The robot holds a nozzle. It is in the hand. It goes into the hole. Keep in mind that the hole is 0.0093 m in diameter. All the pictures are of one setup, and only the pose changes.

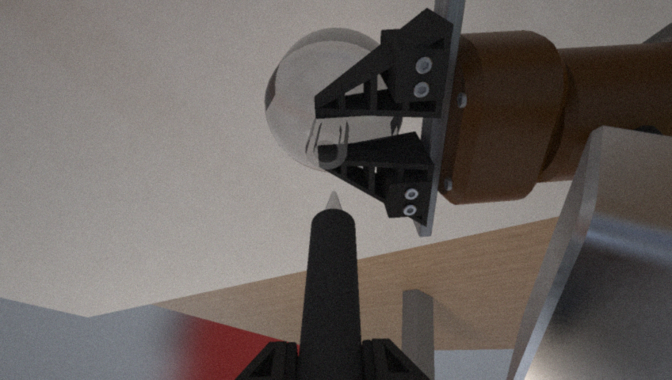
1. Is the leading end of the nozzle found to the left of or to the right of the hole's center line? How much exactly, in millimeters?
right, 5.1 mm
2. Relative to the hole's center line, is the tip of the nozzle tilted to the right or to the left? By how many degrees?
left, 4°
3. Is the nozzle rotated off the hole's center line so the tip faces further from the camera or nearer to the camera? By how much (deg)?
further, 1°
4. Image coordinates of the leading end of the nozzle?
x=334, y=192
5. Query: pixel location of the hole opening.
x=326, y=151
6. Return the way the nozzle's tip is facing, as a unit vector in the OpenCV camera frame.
[0.01, -0.57, 0.82]

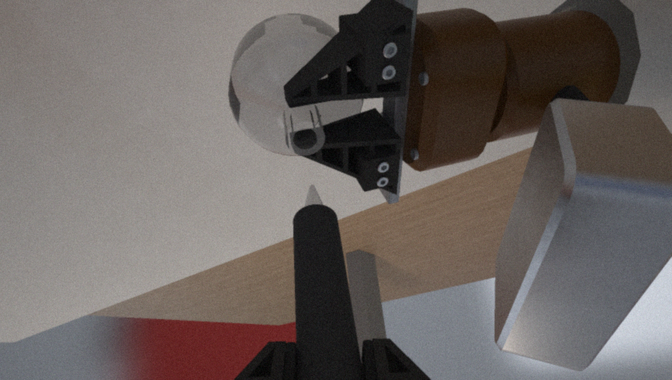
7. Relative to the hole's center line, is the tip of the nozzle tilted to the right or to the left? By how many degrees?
right, 3°
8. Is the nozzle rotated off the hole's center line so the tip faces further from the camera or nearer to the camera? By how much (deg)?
further, 2°
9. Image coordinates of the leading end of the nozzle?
x=312, y=186
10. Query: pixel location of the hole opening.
x=305, y=138
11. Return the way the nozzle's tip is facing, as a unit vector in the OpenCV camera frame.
[-0.11, -0.61, 0.79]

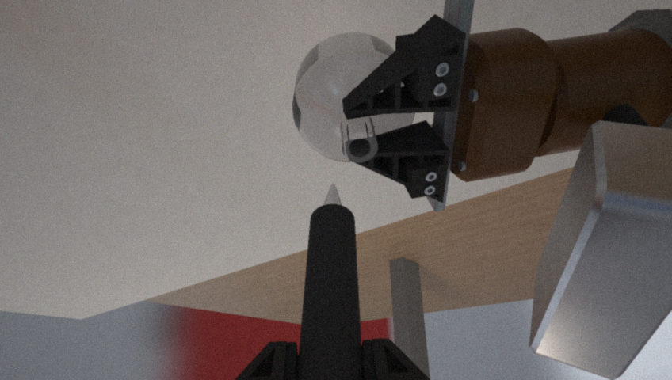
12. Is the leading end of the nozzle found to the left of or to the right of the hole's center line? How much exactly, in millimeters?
left, 11.6 mm
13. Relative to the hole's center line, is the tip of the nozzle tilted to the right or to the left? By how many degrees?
right, 2°
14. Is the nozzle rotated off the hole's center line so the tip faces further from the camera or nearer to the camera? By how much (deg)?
further, 1°
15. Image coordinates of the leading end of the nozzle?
x=333, y=186
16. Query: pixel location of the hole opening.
x=359, y=147
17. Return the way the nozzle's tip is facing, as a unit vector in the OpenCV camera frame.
[0.00, -0.61, 0.79]

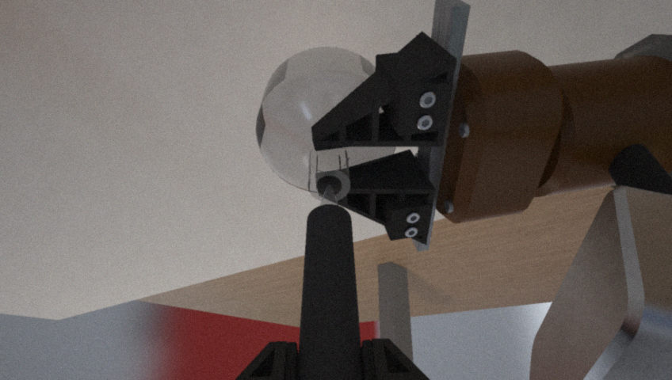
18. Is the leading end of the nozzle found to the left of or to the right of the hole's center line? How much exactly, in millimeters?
0.0 mm
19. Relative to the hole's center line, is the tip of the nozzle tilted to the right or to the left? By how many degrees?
right, 1°
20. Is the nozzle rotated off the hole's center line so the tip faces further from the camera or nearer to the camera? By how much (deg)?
further, 1°
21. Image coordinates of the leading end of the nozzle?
x=329, y=186
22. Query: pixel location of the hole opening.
x=329, y=186
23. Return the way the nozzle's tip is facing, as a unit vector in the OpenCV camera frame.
[-0.02, -0.61, 0.80]

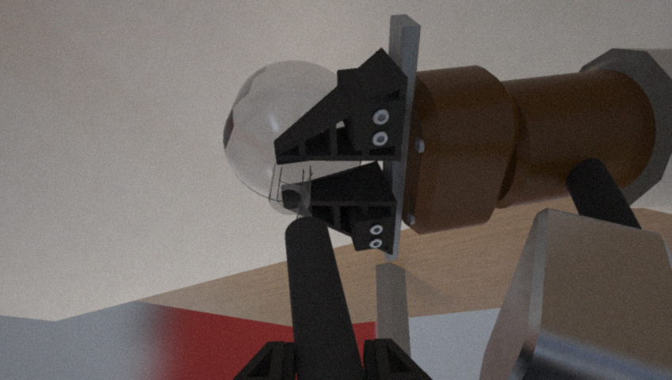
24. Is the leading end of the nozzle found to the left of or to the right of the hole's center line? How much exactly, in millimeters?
right, 4.4 mm
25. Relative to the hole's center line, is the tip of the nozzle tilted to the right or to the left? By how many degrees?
left, 7°
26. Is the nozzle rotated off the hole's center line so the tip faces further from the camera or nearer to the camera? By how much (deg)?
further, 8°
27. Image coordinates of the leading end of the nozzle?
x=301, y=203
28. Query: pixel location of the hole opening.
x=289, y=199
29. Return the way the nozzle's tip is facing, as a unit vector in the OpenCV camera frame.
[-0.17, -0.51, 0.85]

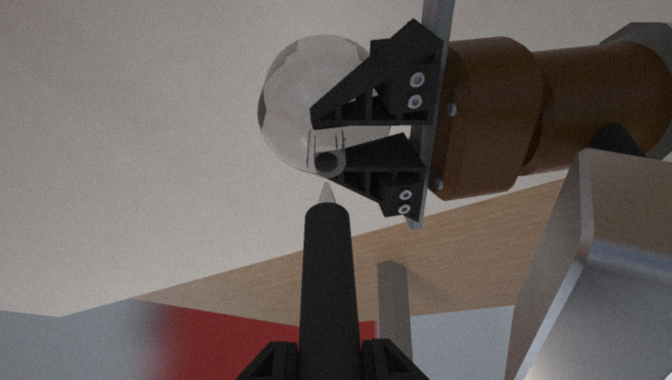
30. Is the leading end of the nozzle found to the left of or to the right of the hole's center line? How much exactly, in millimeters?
0.0 mm
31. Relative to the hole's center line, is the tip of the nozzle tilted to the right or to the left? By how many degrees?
0°
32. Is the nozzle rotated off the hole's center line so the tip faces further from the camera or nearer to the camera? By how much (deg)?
0°
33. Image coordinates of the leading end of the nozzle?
x=326, y=183
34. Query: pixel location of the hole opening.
x=326, y=162
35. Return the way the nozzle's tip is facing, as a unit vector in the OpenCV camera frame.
[-0.03, -0.62, 0.78]

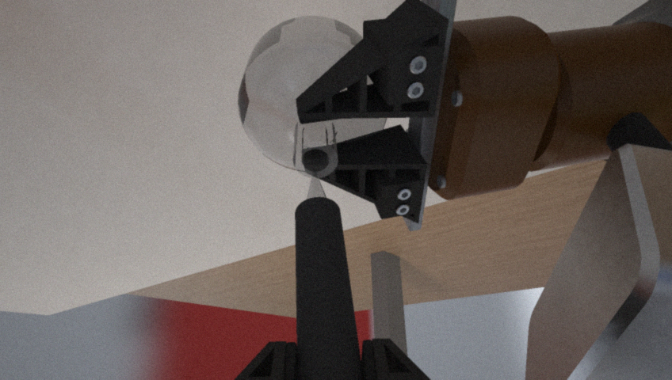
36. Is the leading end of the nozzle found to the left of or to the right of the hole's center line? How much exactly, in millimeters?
left, 0.3 mm
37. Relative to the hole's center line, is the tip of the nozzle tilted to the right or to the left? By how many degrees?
left, 2°
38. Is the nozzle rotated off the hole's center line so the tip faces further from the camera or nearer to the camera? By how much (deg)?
nearer, 2°
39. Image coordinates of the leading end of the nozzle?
x=314, y=175
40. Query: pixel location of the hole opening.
x=315, y=160
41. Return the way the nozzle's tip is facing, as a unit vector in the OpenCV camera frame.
[-0.09, -0.67, 0.74]

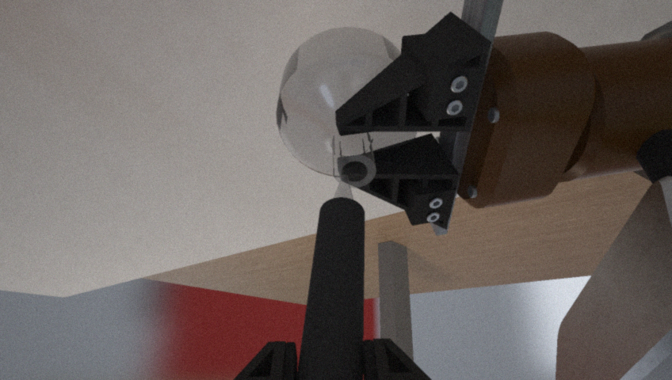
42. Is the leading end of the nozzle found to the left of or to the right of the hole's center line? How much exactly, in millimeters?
left, 3.4 mm
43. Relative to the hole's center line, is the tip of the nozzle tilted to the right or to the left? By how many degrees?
right, 5°
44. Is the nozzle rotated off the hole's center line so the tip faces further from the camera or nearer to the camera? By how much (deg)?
further, 1°
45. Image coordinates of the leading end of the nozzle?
x=345, y=176
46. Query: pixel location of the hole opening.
x=354, y=171
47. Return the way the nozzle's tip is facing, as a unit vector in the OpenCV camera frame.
[0.07, -0.66, 0.75]
